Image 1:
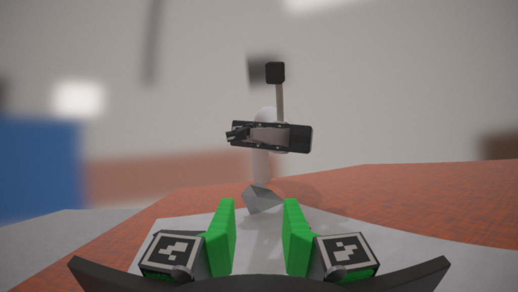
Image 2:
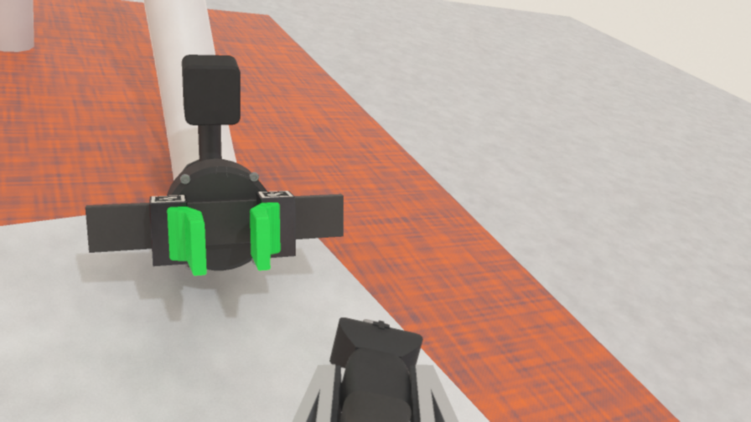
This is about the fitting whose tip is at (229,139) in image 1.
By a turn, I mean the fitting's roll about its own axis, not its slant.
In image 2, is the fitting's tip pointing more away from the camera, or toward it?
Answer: away
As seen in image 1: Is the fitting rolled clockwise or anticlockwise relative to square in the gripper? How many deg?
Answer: 13 degrees anticlockwise
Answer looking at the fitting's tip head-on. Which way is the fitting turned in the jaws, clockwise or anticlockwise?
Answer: anticlockwise
